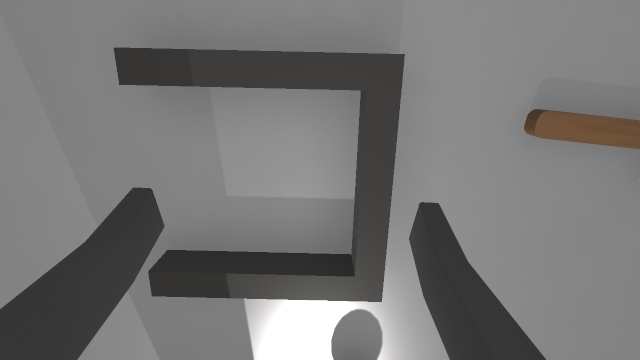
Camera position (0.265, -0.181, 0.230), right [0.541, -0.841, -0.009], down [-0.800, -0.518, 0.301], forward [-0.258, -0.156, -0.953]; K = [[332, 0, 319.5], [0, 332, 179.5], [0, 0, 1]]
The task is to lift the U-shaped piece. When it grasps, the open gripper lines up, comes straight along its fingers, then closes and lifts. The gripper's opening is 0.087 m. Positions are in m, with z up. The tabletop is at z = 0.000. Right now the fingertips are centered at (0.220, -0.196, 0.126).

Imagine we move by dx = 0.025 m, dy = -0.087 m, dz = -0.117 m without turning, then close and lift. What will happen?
A finger hits the U-shaped piece on the way in.

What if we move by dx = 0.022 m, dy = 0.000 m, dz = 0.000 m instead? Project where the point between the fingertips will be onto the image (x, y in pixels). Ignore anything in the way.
(320, 164)

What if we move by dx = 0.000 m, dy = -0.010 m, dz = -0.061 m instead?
(314, 177)
